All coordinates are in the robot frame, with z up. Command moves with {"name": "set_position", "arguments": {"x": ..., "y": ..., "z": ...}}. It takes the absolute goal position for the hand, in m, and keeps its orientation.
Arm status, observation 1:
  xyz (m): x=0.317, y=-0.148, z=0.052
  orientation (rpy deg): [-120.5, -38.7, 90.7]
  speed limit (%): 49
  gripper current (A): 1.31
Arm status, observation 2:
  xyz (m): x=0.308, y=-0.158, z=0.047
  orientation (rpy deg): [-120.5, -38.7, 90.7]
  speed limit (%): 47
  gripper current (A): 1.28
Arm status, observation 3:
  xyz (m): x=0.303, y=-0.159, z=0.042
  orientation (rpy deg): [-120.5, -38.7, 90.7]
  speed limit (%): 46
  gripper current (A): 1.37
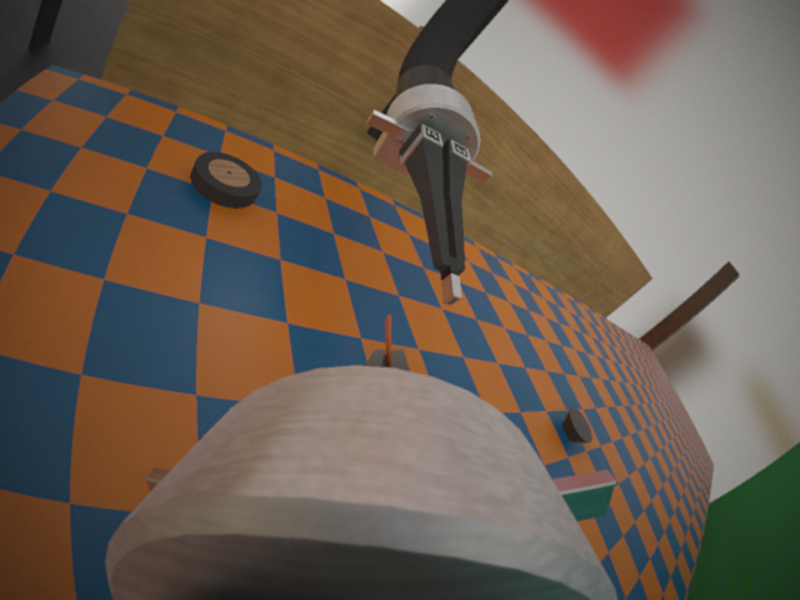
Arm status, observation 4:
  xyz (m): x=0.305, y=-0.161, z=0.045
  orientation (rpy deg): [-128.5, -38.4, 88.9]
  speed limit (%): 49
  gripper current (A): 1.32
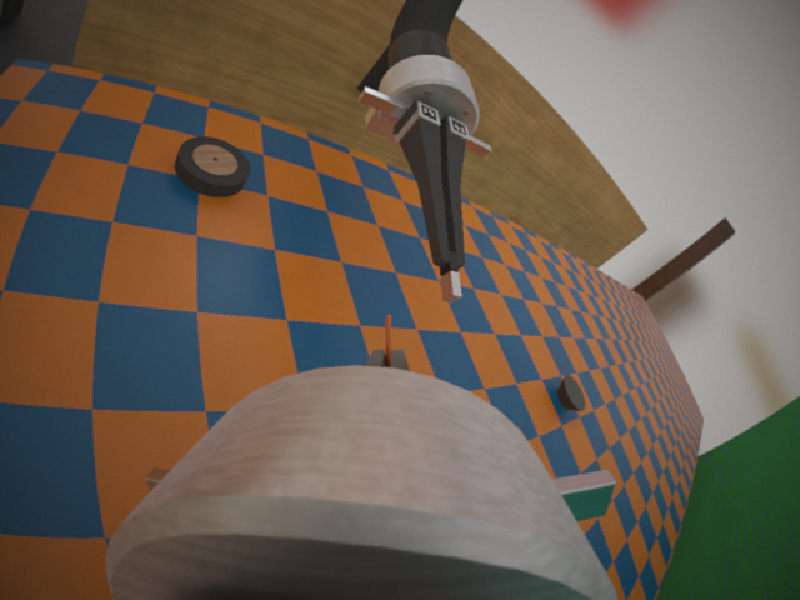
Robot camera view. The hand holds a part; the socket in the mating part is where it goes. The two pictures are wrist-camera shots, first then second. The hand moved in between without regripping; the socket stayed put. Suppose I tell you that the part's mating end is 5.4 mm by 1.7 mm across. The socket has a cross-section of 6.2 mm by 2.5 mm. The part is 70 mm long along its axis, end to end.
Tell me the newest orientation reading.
[-128.5, -38.4, 88.9]
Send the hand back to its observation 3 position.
{"name": "set_position", "arguments": {"x": 0.303, "y": -0.159, "z": 0.042}}
